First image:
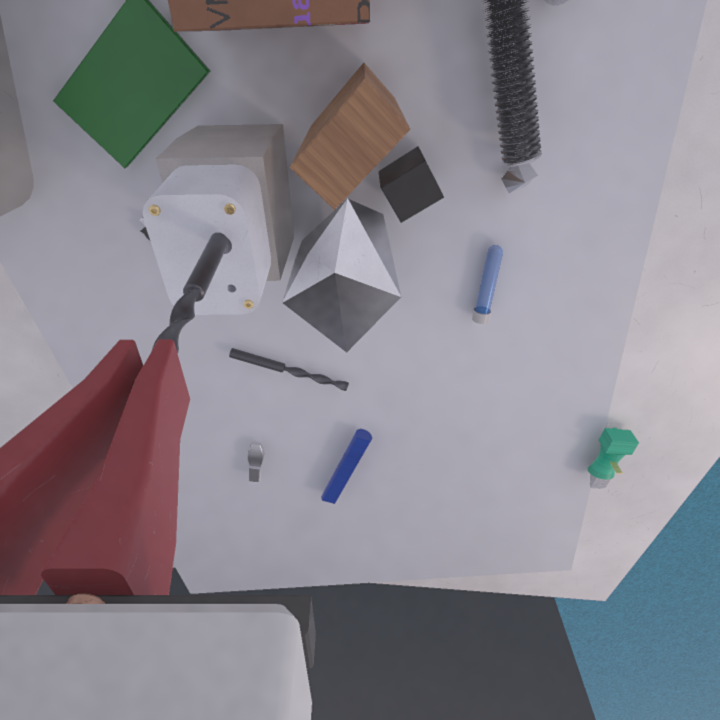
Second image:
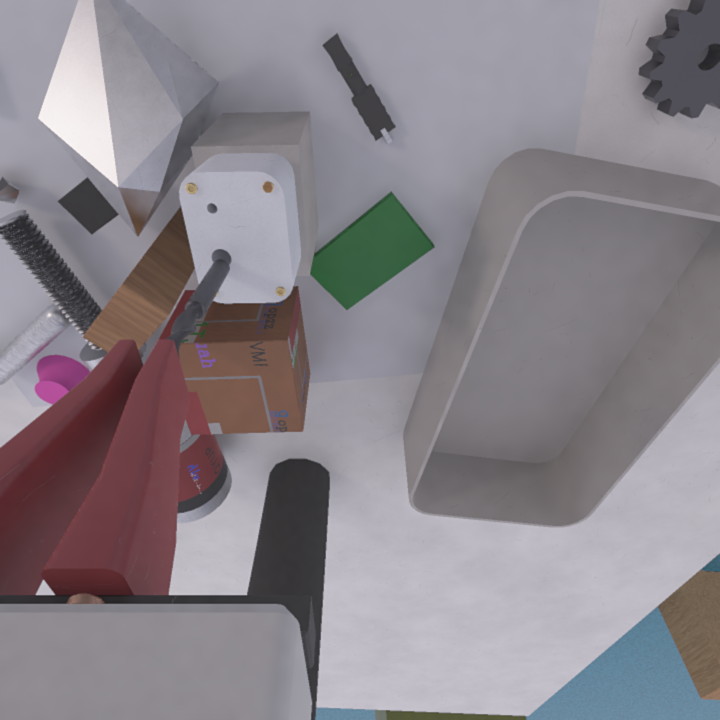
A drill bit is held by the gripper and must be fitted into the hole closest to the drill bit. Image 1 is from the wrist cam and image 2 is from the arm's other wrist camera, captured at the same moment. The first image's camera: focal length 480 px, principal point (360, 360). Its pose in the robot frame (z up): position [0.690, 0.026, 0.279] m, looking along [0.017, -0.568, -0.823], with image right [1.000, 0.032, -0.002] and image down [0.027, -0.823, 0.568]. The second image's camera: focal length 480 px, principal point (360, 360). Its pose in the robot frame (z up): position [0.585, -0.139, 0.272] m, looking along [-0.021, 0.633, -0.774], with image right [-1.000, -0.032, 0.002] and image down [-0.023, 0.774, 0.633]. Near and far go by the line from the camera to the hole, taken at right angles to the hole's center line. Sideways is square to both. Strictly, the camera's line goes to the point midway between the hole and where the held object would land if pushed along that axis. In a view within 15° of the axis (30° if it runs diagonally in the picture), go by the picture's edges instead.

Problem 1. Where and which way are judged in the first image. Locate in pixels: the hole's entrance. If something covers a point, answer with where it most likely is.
(222, 244)
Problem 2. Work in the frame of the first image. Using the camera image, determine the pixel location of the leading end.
(219, 239)
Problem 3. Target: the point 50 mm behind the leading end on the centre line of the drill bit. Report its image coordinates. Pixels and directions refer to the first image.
(183, 314)
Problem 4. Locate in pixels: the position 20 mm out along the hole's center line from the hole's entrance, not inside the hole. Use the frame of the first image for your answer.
(209, 269)
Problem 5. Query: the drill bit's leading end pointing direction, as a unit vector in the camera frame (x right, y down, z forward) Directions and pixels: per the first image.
[0.01, -0.65, 0.76]
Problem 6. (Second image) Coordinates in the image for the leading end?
(221, 266)
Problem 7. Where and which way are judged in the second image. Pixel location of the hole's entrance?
(221, 258)
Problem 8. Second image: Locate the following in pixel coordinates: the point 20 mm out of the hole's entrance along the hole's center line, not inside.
(208, 279)
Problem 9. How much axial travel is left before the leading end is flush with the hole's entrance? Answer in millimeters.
1.6 mm
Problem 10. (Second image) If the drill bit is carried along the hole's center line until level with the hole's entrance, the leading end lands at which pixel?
(222, 265)
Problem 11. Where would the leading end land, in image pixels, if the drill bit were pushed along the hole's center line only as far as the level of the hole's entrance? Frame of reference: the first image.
(220, 238)
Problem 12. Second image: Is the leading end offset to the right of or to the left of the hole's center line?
right
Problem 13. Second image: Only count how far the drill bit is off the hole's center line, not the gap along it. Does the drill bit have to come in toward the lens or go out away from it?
in
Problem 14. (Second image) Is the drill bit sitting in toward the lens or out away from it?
out
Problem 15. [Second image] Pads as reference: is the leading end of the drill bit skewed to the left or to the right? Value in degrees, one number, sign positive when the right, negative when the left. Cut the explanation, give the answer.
0
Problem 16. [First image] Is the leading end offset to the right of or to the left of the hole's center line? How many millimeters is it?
left, 1.5 mm
